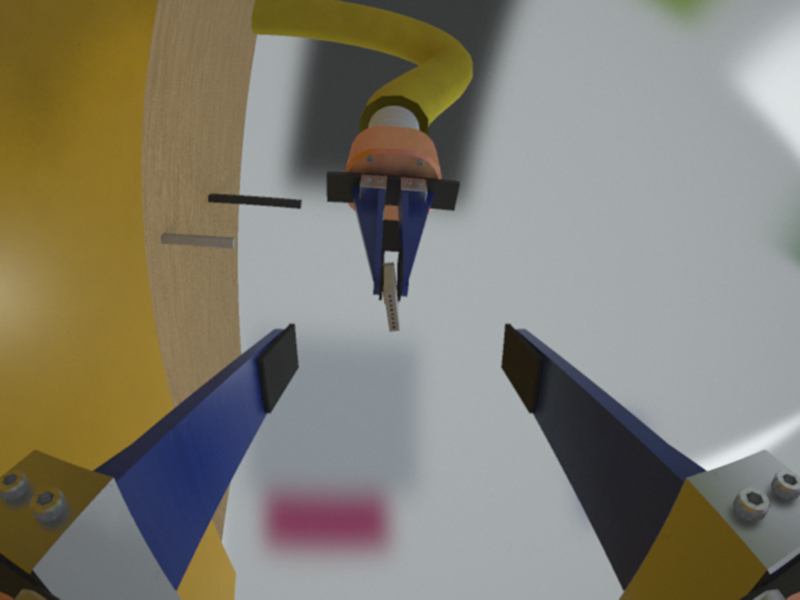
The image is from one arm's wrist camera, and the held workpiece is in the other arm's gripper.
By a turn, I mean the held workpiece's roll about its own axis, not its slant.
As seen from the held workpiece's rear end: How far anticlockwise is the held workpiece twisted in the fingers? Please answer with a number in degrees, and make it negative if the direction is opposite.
-10.8
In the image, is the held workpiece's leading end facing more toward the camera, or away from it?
Toward
